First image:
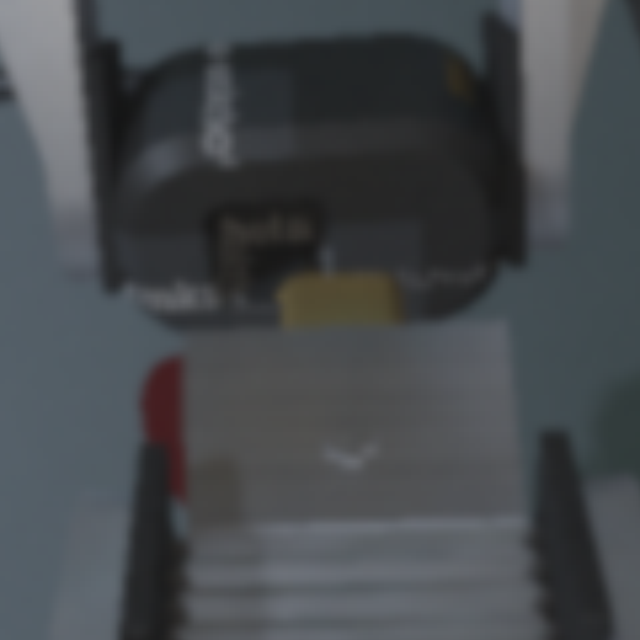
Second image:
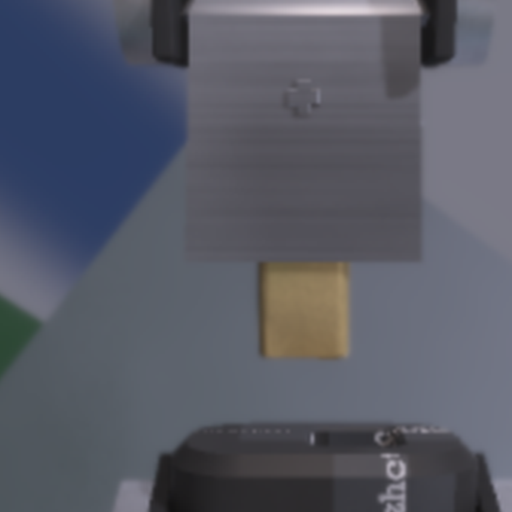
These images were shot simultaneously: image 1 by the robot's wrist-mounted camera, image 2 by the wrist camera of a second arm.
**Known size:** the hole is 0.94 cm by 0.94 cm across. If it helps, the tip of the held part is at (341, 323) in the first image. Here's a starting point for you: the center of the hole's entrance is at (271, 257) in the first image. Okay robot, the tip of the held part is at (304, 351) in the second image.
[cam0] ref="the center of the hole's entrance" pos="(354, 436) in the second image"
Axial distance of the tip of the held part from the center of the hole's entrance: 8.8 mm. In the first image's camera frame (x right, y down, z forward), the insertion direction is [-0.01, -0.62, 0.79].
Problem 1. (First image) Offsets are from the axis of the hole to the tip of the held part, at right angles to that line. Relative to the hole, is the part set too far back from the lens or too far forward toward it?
Too far back from the lens, 0.8 mm.

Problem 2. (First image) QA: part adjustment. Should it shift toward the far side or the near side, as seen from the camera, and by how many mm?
Near side, 0.8 mm

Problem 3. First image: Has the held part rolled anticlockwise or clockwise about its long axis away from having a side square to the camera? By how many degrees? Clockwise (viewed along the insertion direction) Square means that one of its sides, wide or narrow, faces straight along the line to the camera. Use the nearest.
2° clockwise

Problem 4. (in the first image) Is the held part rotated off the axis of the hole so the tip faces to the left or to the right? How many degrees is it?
0°

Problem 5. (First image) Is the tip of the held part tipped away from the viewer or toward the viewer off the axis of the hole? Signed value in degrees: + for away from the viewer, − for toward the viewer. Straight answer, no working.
2

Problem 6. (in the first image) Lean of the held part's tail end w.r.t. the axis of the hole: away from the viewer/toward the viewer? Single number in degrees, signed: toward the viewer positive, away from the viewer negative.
2

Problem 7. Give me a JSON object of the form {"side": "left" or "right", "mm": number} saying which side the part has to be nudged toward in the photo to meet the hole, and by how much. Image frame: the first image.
{"side": "left", "mm": 5.3}
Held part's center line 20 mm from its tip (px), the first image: (350, 477)
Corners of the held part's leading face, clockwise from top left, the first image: (283, 276), (397, 273), (397, 368), (287, 372)
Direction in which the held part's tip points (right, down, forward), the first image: [-0.01, -0.59, 0.81]
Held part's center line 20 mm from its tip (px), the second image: (305, 150)
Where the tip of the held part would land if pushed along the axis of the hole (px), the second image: (304, 434)
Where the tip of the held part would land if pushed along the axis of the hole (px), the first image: (337, 262)
